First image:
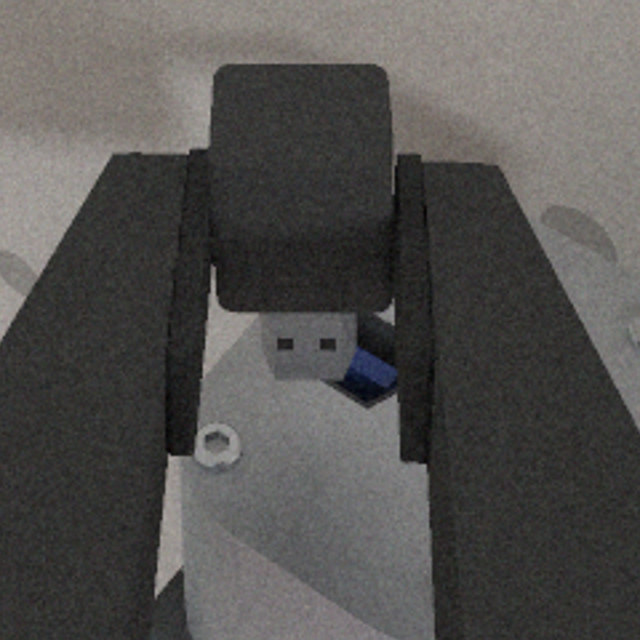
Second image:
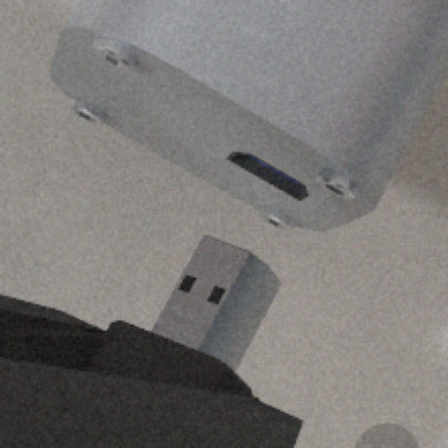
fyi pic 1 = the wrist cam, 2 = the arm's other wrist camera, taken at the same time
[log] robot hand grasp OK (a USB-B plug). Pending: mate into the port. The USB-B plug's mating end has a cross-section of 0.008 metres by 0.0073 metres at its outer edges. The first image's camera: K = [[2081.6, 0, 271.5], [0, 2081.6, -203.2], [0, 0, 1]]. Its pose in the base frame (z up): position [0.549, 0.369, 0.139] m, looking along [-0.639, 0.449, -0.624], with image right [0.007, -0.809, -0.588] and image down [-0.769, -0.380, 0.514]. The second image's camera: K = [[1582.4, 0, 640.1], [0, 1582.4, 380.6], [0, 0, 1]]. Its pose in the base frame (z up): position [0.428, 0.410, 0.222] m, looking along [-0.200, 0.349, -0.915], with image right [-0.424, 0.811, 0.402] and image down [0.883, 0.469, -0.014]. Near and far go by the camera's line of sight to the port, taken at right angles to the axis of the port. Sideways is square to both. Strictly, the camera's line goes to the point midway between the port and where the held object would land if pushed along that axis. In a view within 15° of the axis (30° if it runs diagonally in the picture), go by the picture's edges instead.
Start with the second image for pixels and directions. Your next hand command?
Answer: Tilt the USB-B plug's rear end 4.3 deg away from the camera, pivoting on its leading end. Turn it 34.2 deg clockwise, as seen from its rear end. Shift the USB-B plug 1 mm left and 8 mm away from the camera. Then guide it straight in.
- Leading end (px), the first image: (309, 343)
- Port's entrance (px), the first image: (364, 356)
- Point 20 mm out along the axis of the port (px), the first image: (372, 215)
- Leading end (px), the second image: (239, 256)
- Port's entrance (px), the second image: (270, 174)
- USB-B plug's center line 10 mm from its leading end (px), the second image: (195, 338)
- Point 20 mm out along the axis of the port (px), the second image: (184, 331)
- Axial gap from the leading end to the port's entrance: 11 mm
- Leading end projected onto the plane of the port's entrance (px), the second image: (288, 166)
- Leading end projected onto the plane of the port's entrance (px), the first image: (306, 419)

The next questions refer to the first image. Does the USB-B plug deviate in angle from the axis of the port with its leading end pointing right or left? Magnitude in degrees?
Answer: Right, 2.2 deg

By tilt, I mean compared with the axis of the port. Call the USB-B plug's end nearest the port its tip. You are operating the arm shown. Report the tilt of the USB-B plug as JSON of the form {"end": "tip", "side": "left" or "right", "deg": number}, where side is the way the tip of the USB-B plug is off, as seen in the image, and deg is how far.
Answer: {"end": "tip", "side": "right", "deg": 2.2}
